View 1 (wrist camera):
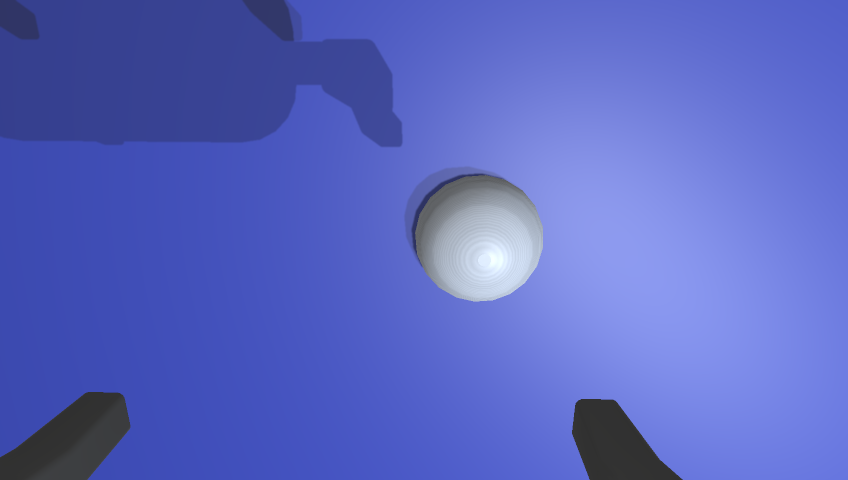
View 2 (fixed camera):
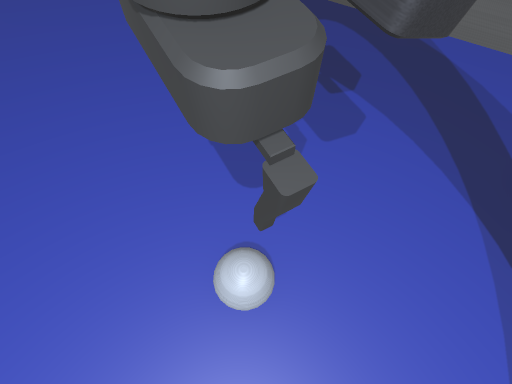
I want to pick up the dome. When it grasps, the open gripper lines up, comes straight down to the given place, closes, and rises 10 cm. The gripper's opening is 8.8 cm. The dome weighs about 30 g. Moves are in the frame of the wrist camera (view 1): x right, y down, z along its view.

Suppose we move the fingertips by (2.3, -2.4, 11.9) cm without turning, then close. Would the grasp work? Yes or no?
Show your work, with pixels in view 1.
Open fingertips: (340, 262) and (548, 265)
Their height above the table: 1.9 cm
Way in: clear.
The fingers overlap it by 1.0 cm from their tips.
They meet a corner or a slope.
That's too steep for friction to hold.
Answer: No

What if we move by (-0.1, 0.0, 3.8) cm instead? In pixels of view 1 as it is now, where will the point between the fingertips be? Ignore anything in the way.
(365, 368)

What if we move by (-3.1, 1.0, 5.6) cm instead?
(274, 386)
